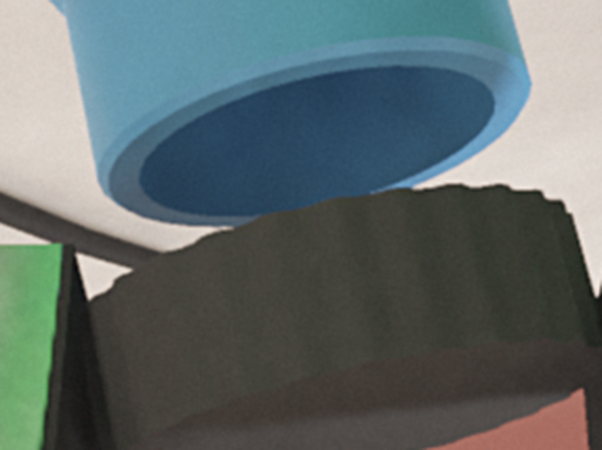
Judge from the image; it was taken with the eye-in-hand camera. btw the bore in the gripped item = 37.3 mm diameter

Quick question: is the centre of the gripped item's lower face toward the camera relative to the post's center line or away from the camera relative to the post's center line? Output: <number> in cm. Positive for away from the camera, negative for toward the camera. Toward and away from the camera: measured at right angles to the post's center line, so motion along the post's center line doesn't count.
+0.14
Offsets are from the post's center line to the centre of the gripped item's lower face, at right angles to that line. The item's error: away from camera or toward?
Away from the camera.
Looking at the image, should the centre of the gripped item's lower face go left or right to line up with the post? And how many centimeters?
Right, 0.19 cm
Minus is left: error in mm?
-1.9 mm
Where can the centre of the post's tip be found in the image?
(318, 147)
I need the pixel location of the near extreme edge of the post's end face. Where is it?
(300, 65)
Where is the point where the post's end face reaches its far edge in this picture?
(332, 212)
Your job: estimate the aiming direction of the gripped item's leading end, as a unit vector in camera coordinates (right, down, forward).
[-0.22, -0.93, 0.30]
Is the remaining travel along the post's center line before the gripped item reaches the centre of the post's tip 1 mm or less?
No
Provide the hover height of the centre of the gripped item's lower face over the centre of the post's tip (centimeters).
1.09 cm
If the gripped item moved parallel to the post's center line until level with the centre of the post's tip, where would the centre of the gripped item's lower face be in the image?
(297, 158)
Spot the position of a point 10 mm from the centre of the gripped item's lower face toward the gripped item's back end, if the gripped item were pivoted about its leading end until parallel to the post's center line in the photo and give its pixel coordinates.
(354, 400)
